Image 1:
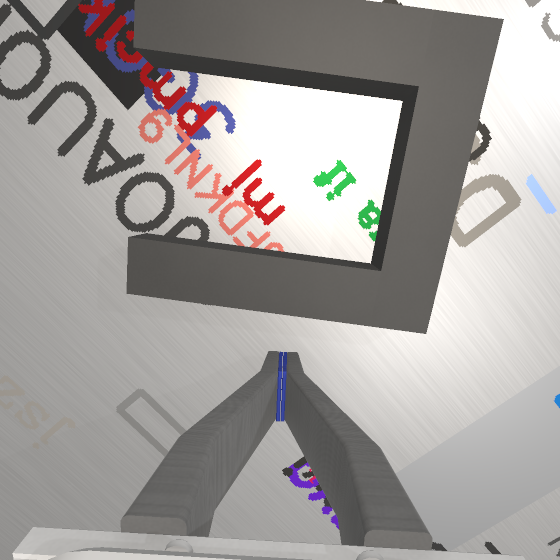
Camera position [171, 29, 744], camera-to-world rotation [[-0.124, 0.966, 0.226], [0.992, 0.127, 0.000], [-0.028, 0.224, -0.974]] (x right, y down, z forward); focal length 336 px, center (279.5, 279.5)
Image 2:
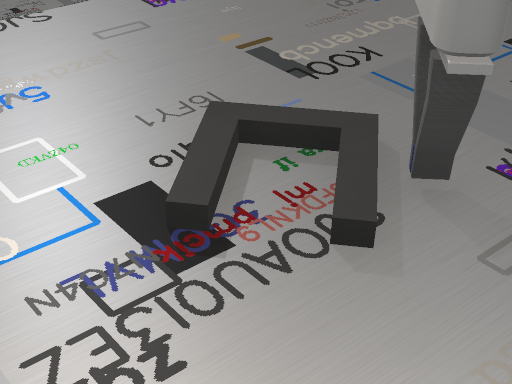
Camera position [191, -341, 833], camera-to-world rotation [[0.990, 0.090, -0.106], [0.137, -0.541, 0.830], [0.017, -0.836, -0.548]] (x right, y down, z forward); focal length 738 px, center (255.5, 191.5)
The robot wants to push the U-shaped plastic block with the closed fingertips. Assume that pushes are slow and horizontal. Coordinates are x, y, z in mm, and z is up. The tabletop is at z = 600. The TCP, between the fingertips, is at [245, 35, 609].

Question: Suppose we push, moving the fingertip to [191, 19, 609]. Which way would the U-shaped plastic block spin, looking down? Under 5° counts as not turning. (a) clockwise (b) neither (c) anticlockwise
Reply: a
